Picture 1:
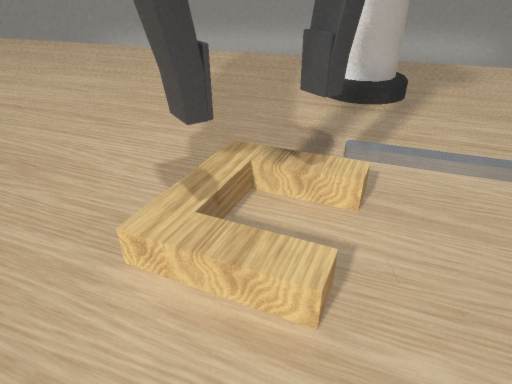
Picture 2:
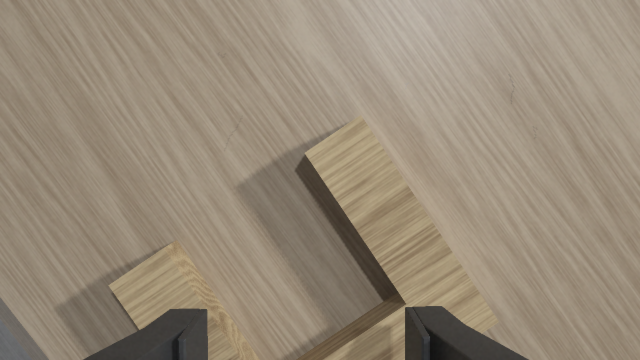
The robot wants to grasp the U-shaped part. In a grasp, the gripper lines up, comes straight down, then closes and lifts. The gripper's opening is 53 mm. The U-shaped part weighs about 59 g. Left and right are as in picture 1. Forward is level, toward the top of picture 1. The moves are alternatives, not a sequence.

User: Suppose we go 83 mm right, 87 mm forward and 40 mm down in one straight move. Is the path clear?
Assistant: Yes

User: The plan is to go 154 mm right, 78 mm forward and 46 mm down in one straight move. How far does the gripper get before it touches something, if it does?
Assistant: All the way

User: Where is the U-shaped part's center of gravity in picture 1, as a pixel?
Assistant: [248, 203]

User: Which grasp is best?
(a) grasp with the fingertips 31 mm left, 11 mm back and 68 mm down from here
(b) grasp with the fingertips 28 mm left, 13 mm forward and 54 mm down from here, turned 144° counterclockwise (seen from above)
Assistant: (b)

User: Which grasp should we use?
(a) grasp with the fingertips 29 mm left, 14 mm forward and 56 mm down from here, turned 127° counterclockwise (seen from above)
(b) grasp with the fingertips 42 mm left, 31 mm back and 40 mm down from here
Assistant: (a)
